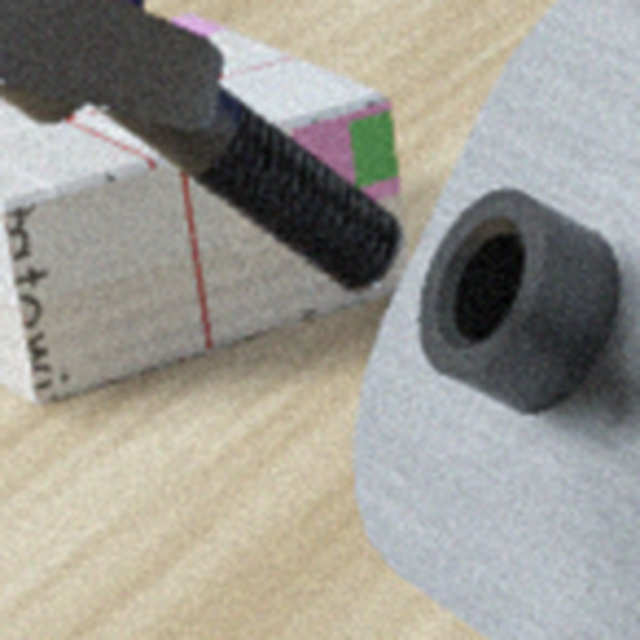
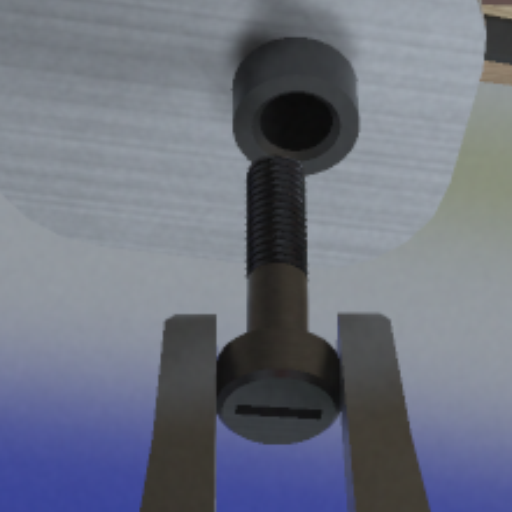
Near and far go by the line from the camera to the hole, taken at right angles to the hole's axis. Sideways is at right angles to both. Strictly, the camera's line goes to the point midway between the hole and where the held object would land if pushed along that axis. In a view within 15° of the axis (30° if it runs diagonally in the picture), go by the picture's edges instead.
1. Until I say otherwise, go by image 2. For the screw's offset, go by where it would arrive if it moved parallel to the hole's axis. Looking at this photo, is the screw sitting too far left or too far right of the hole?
It's sitting too far left.
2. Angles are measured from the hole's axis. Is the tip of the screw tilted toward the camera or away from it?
toward
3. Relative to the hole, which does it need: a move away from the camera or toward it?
away
